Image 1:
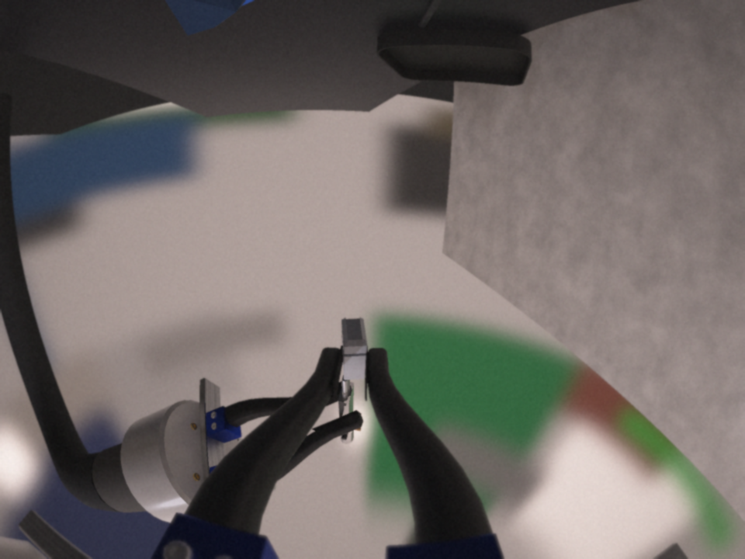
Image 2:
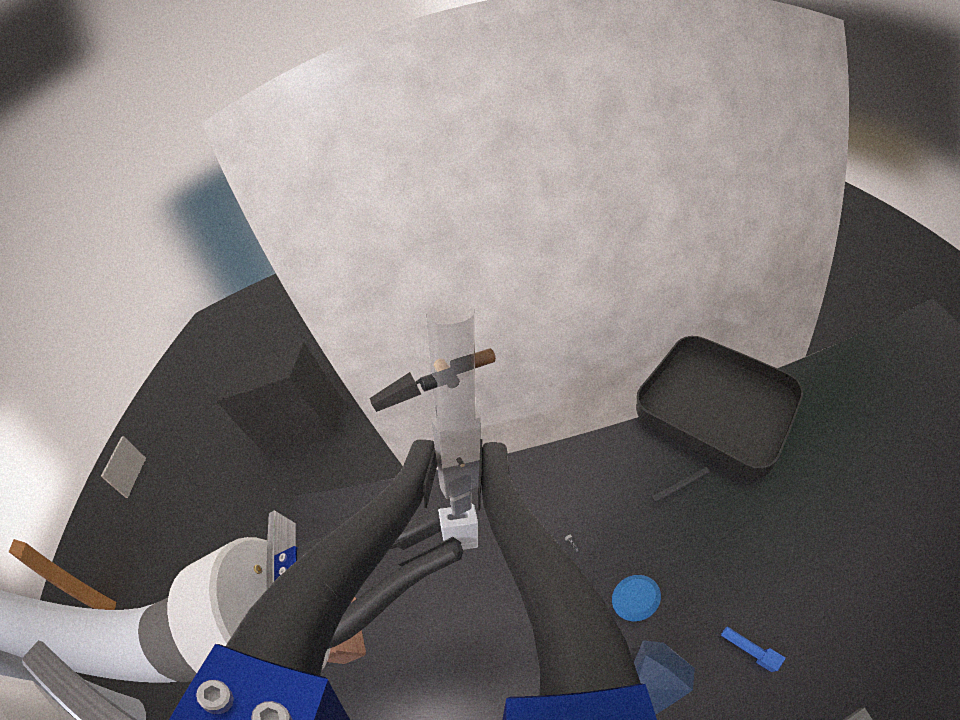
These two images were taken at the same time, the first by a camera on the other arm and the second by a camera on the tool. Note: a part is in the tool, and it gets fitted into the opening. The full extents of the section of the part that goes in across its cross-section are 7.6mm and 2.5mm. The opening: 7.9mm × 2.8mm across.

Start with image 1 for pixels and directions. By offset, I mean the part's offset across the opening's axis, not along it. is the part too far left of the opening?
yes
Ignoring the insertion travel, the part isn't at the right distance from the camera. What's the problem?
It's too far from the camera.
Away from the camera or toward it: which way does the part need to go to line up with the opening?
toward
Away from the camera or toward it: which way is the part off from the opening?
away
